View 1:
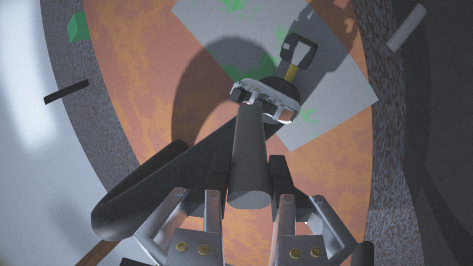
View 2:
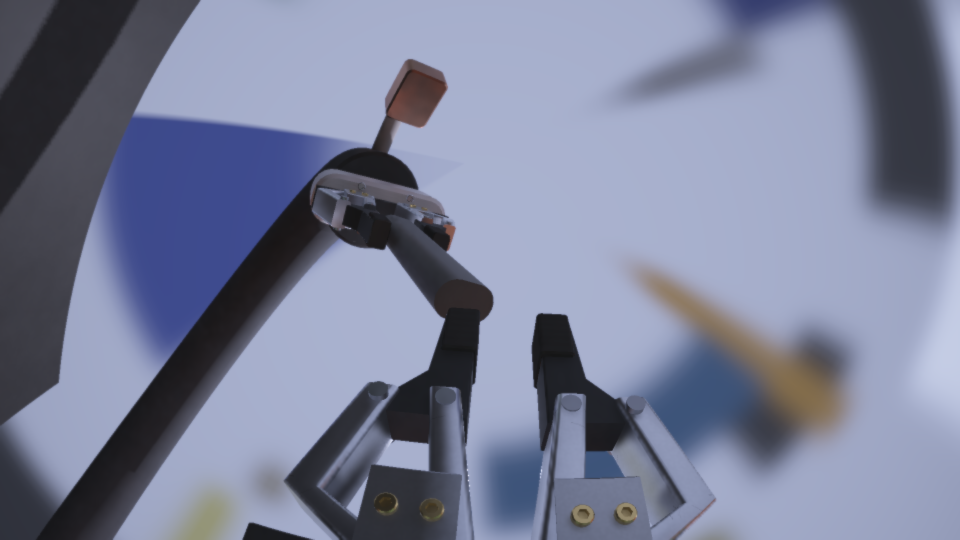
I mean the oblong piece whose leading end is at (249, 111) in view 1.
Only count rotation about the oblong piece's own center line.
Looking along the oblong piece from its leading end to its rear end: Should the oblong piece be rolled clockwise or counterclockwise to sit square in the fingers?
Counterclockwise
